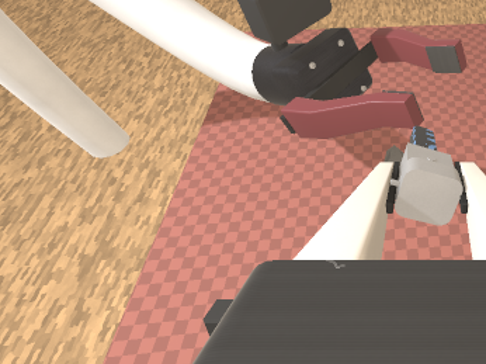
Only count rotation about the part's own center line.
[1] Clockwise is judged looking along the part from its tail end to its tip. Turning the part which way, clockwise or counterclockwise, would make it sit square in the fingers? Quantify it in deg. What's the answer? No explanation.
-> Counterclockwise, 18.2°
